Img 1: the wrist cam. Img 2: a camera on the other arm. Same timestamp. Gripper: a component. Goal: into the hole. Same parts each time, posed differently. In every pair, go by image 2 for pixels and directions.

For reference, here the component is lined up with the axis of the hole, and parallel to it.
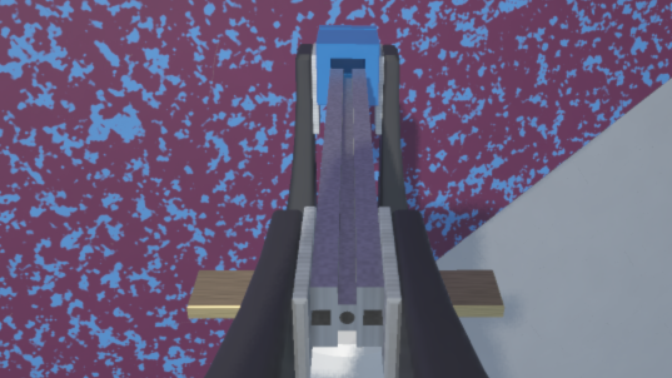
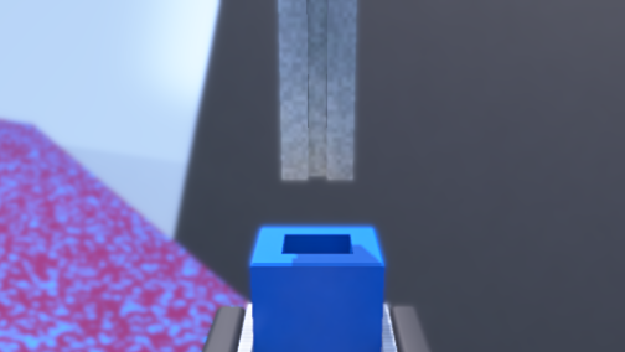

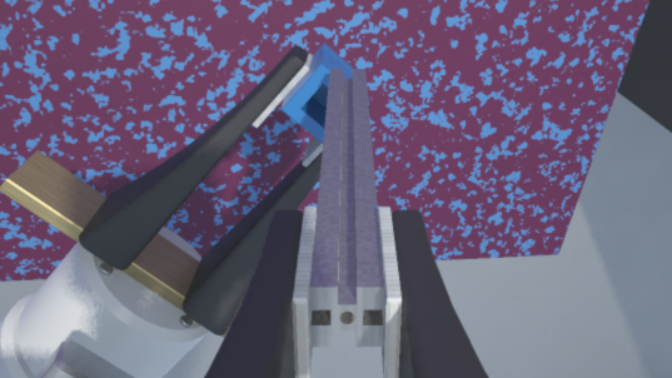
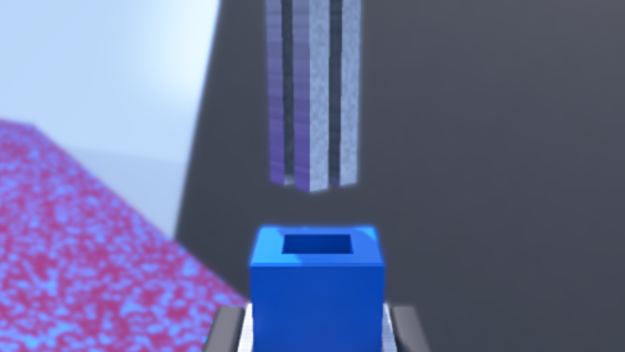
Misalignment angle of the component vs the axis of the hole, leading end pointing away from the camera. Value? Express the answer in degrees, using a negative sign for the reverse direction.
0
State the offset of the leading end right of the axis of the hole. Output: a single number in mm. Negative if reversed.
-1
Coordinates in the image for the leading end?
(313, 182)

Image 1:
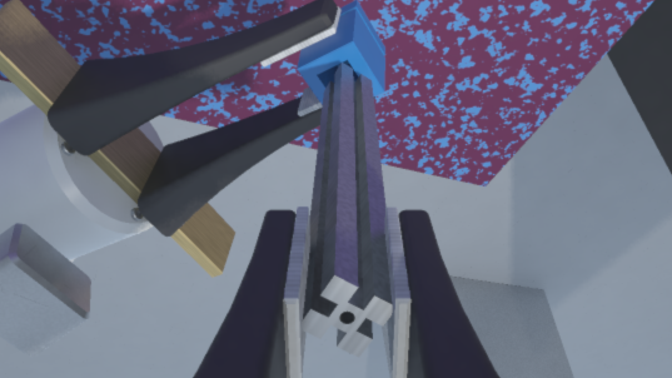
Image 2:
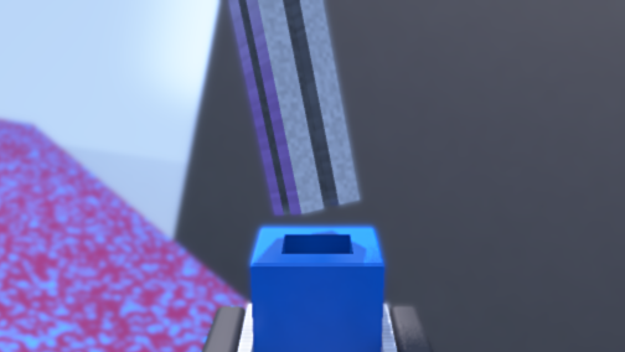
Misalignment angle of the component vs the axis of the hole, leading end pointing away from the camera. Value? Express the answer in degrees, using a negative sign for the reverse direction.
-10
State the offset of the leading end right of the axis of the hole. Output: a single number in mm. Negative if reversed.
0
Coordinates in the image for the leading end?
(316, 208)

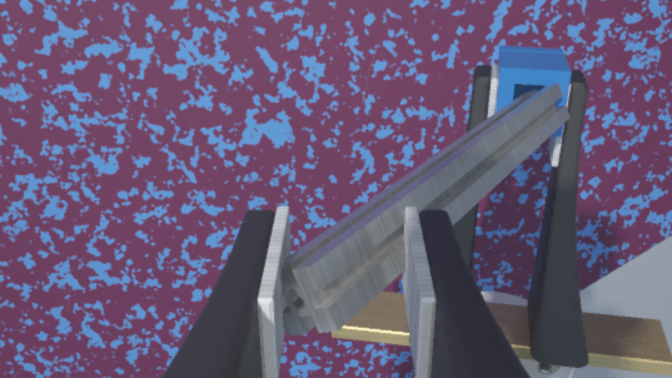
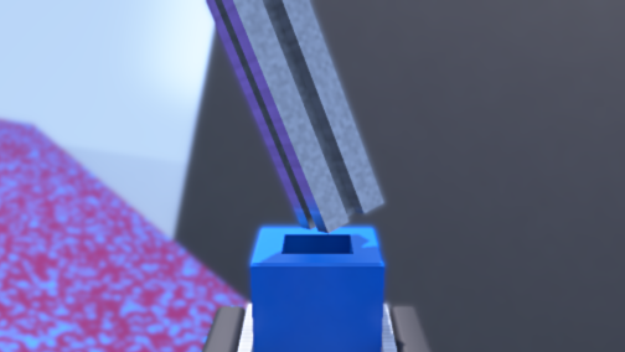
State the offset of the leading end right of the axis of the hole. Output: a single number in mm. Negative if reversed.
+4
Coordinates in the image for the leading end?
(341, 215)

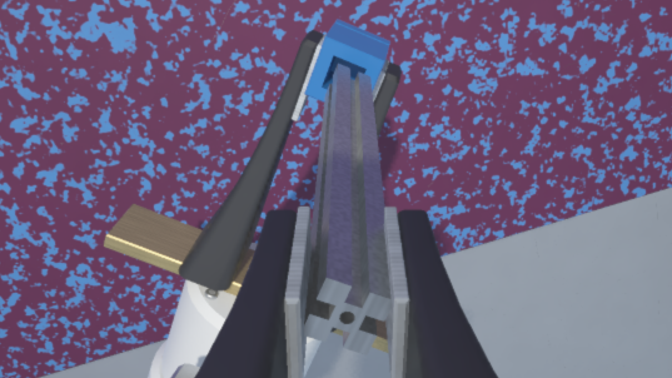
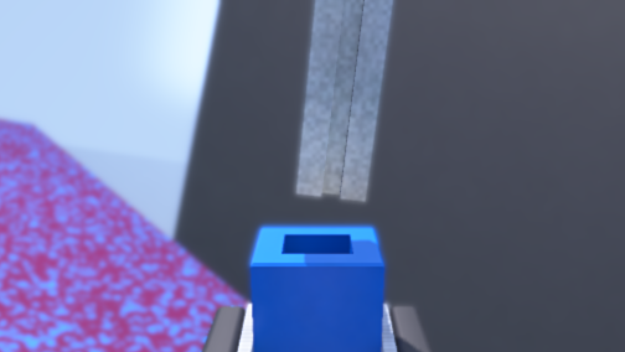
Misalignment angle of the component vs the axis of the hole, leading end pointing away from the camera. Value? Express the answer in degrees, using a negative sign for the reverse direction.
-2
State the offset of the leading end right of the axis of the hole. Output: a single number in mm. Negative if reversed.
+2
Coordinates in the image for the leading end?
(330, 191)
